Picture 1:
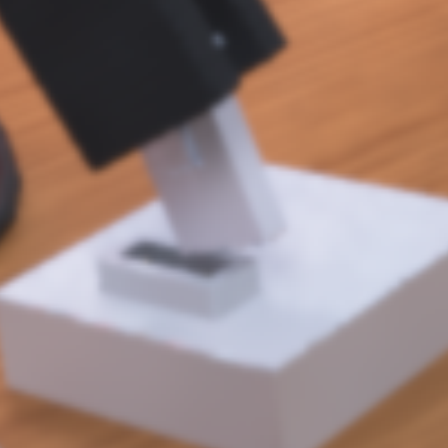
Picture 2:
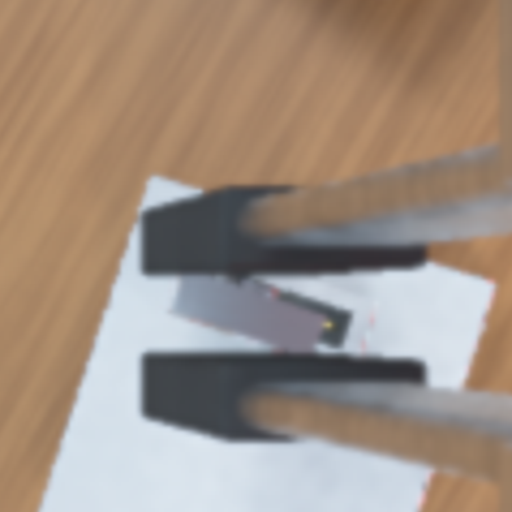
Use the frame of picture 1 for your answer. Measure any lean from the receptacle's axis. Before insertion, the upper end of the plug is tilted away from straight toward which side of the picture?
Left
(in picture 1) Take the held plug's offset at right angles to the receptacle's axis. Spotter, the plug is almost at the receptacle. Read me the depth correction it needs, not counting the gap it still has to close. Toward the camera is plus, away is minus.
-3.2 mm
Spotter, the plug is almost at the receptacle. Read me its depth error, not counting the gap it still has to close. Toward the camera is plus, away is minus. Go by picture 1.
+3.2 mm
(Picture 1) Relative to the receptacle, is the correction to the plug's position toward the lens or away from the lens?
Away from the lens
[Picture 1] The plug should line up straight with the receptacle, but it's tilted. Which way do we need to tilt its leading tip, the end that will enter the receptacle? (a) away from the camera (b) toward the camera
a
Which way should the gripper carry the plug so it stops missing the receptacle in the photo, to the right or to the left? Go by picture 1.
It should carry it to the left.
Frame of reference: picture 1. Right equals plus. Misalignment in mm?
7.8 mm
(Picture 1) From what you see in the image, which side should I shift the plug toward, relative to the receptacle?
The left
